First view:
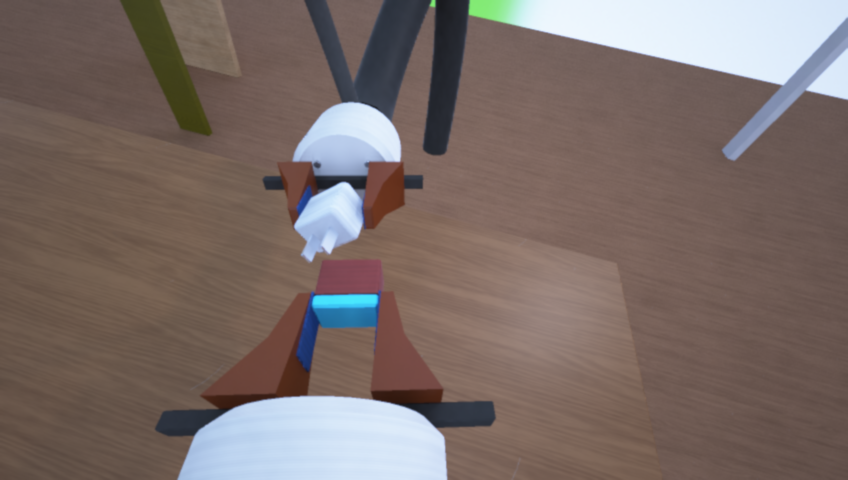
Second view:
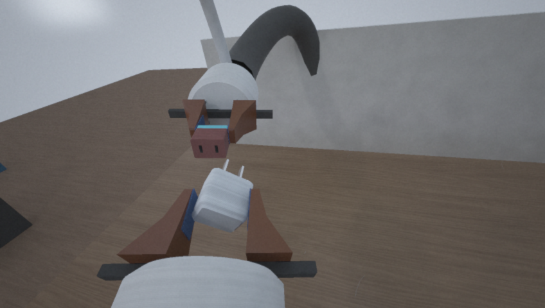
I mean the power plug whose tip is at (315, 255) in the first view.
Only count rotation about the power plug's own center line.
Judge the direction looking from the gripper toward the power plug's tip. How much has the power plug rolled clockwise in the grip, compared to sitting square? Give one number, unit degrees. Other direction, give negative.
30
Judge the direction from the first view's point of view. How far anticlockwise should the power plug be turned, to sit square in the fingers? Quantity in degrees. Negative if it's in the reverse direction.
-30
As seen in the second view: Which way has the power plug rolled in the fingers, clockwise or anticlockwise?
clockwise
